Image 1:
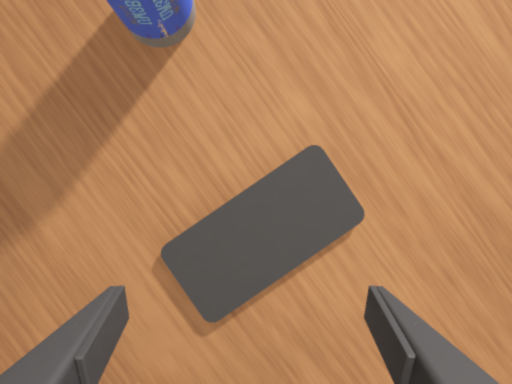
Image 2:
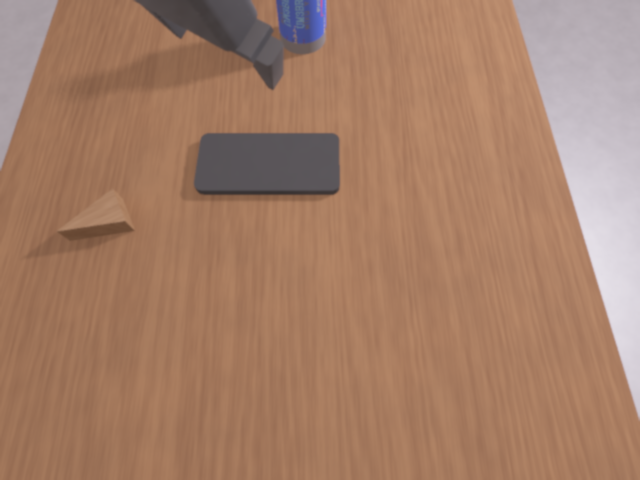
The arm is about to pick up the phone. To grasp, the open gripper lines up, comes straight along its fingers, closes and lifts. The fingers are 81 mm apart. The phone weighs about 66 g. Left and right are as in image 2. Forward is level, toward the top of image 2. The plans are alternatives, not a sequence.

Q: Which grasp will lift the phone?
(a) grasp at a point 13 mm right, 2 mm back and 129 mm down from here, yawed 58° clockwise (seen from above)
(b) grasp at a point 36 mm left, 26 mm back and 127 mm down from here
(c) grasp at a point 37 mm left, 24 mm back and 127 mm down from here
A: (a)
